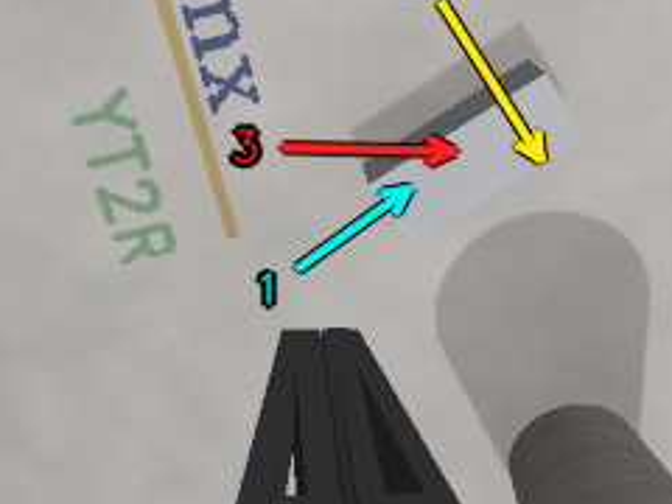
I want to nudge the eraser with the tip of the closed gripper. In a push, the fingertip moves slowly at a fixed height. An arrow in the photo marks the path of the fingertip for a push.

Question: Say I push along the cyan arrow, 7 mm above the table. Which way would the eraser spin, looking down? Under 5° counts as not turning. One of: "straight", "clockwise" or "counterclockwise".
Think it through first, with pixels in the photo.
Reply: The push goes from (299, 267) to (408, 189).
In the photo, it goes mostly right.
The center of mass is at (469, 151).
The push's line passes through the center of mass.
Pushing right, through the center of mass, slides it with almost no turn.
Answer: straight
